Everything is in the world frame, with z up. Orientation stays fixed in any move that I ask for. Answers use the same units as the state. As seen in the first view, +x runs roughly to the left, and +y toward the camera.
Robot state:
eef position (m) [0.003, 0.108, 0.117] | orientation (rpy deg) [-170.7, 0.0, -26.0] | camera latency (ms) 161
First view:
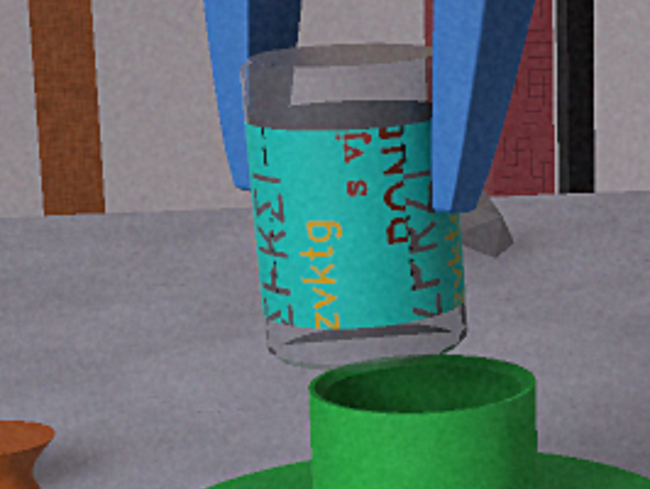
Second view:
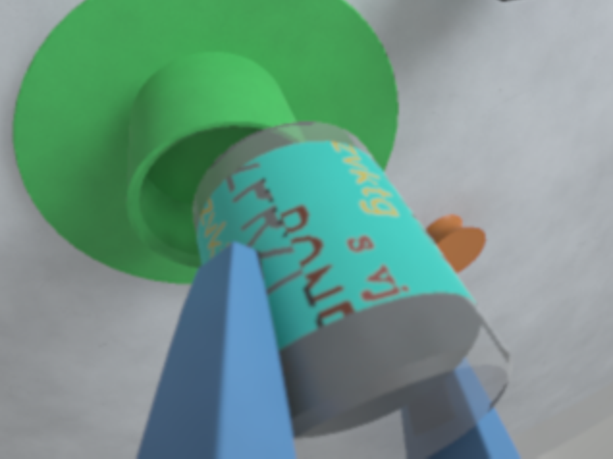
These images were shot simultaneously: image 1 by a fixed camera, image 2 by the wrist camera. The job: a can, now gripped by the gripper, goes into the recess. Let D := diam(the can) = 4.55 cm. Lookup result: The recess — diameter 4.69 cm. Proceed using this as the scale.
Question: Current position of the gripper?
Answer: [0.003, 0.108, 0.117]

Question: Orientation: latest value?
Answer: [-170.7, 0.0, -26.0]
